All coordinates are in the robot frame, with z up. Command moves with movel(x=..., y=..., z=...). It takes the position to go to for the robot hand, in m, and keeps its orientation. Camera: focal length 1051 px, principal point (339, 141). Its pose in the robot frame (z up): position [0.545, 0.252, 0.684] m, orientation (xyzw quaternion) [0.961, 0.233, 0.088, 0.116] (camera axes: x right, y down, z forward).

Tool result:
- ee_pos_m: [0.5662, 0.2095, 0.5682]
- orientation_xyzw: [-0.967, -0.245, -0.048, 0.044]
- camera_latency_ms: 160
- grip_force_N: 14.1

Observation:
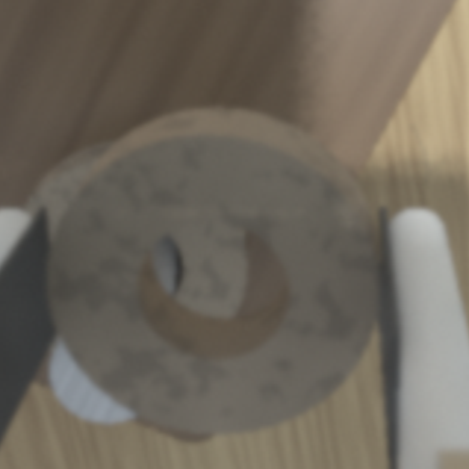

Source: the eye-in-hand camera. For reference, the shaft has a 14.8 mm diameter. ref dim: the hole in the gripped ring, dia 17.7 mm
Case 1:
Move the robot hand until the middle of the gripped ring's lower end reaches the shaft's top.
movel(x=0.5608, y=0.1870, z=0.5643)
